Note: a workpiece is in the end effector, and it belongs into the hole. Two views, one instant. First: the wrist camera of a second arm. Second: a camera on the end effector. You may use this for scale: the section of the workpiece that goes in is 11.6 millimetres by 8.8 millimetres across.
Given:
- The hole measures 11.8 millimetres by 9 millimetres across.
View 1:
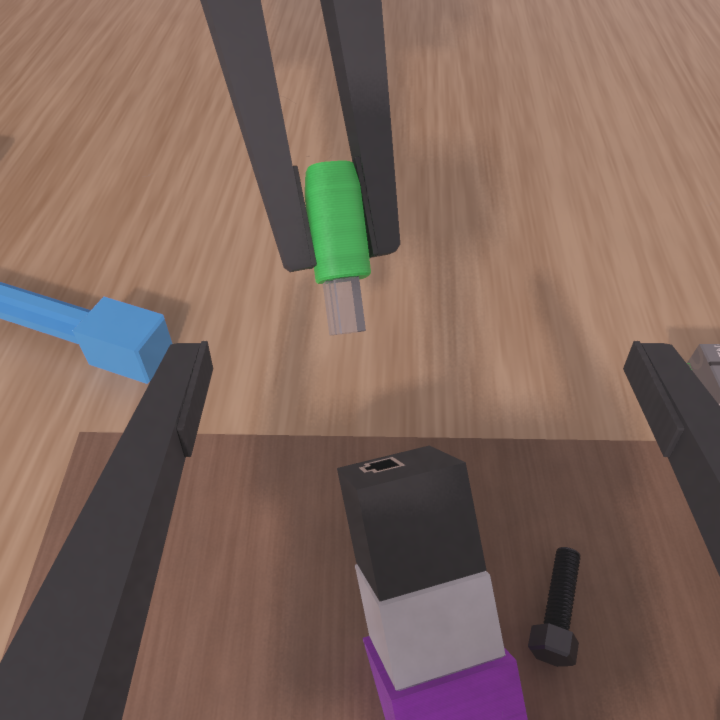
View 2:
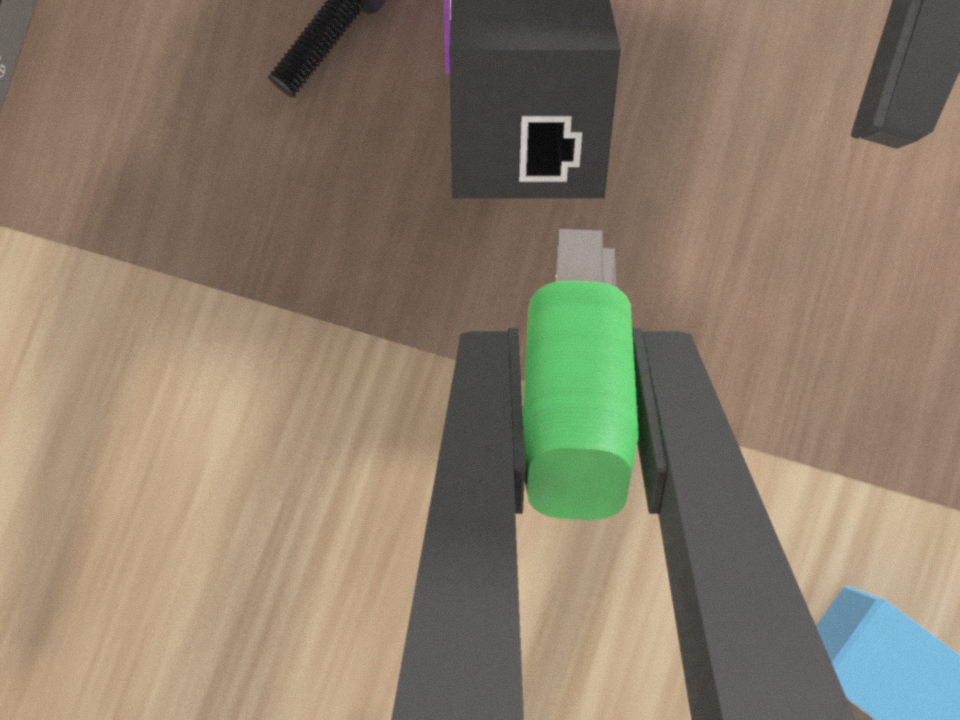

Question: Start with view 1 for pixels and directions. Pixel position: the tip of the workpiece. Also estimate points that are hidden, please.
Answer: (350, 333)
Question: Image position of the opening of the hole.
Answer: (383, 464)
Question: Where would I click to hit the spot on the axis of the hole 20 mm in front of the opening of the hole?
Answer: (370, 397)
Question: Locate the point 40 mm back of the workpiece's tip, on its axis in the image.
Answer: (331, 189)
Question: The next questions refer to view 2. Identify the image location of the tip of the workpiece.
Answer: (578, 258)
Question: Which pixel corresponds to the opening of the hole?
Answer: (544, 149)
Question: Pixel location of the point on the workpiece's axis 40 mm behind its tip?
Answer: (578, 451)
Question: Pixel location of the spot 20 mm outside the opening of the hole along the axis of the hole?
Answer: (550, 211)
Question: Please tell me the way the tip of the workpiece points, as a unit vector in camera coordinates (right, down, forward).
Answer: [0.07, -0.69, 0.72]
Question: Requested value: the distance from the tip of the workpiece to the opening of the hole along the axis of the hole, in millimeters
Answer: 39.4 mm
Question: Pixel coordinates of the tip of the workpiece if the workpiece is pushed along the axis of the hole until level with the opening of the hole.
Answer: (562, 126)
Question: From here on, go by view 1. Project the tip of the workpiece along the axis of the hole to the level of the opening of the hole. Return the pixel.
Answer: (377, 470)
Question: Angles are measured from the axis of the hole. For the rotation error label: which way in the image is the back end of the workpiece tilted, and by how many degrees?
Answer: Right, 4°
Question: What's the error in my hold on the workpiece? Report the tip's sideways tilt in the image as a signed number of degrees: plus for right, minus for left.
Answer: -4°
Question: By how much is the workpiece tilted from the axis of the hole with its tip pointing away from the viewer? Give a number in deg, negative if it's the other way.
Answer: -1
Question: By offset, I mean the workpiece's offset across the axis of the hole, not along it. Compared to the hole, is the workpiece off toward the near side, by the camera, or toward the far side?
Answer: Toward the near side, 5.4 mm.
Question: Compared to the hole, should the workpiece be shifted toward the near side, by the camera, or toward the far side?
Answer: Toward the far side, 5.4 mm.
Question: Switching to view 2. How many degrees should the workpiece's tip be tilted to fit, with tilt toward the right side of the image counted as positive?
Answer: -4°
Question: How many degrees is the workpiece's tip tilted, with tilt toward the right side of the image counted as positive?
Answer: 4°
